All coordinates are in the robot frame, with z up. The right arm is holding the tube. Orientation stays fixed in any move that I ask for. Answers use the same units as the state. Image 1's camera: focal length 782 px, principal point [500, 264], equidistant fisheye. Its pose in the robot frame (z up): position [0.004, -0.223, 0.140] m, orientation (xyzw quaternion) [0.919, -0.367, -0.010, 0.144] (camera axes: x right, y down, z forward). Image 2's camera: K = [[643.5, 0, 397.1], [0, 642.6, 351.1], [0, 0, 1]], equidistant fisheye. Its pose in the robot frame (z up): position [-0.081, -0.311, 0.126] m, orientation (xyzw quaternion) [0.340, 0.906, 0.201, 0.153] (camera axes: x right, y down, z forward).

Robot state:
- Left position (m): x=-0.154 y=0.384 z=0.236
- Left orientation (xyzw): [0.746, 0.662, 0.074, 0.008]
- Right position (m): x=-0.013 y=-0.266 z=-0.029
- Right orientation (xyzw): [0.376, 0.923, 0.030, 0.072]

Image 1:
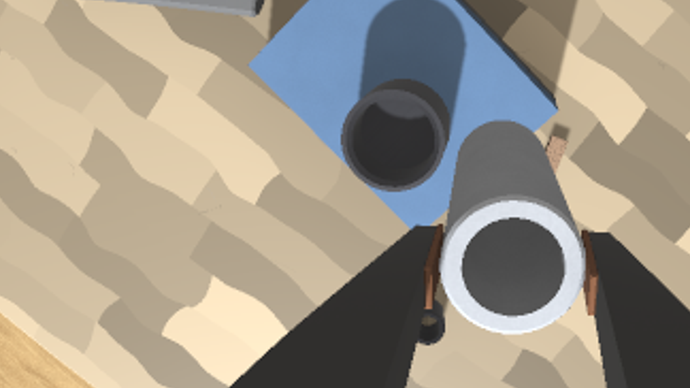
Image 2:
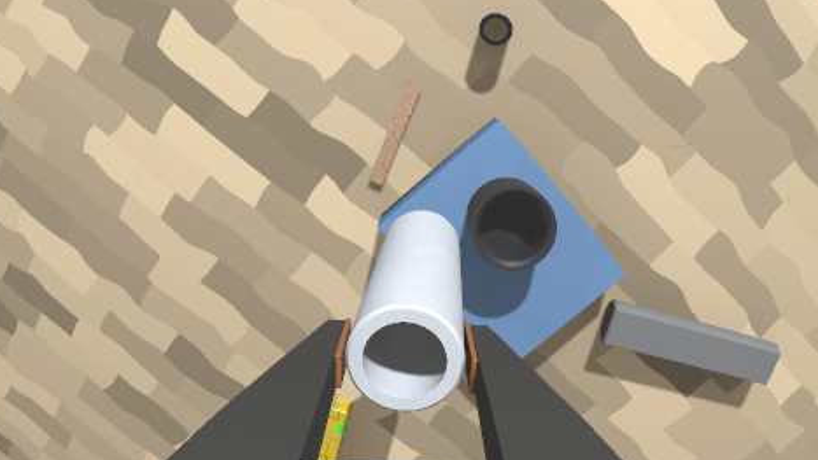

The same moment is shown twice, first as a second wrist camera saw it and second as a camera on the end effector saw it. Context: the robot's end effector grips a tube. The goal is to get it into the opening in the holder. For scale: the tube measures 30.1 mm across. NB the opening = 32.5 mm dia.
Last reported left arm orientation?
[0.746, 0.662, 0.074, 0.008]
